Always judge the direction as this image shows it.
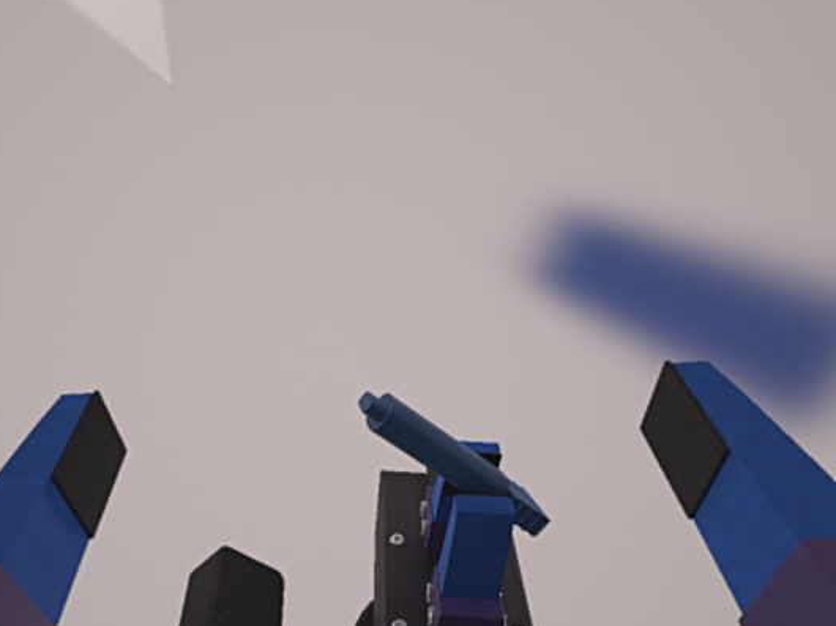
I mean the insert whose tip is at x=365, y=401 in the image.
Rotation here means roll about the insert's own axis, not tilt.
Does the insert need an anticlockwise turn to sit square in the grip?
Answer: No
